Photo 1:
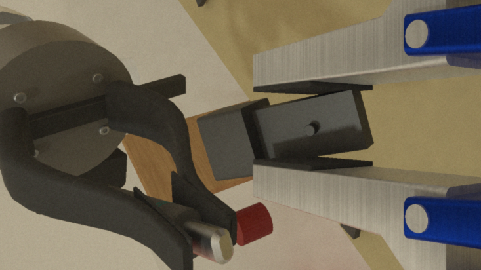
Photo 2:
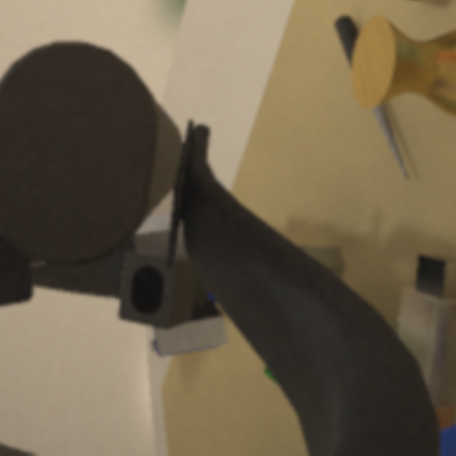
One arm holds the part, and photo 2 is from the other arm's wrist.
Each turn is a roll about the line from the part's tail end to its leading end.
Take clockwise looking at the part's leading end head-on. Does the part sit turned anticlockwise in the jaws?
no
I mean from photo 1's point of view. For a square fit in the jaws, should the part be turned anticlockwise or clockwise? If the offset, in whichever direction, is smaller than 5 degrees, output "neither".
clockwise
